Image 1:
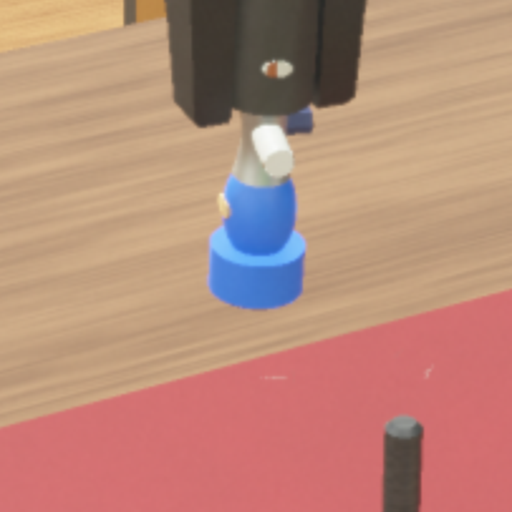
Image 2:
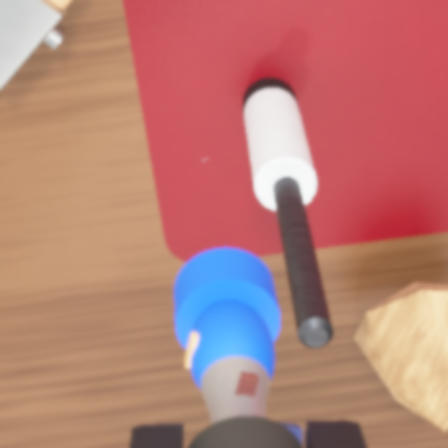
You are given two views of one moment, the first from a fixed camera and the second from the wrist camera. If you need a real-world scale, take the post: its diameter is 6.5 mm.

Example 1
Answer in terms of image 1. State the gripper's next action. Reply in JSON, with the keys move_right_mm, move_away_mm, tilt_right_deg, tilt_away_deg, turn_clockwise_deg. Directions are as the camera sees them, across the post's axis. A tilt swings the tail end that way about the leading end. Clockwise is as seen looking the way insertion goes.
{"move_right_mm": 24.9, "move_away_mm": -13.3, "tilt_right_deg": -2, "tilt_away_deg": 1, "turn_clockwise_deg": 0}
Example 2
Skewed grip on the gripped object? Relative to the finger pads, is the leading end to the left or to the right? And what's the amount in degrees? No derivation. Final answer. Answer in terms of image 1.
1° left
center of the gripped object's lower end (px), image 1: [255, 287]
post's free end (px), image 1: [404, 421]
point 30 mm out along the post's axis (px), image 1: [409, 262]
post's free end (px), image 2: [316, 337]
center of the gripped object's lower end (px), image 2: [224, 289]
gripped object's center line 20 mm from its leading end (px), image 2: [234, 377]
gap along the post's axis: 17 mm
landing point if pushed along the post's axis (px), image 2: [219, 229]
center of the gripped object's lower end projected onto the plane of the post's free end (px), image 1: [254, 378]
